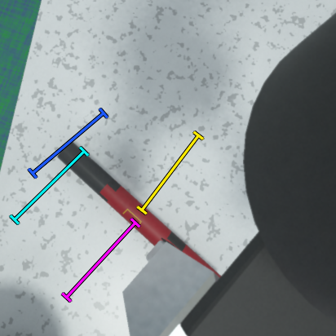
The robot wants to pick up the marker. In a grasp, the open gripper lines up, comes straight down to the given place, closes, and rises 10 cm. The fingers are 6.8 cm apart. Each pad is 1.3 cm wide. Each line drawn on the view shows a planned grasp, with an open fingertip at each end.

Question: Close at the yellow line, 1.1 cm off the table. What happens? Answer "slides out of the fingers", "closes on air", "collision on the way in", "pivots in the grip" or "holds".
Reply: collision on the way in
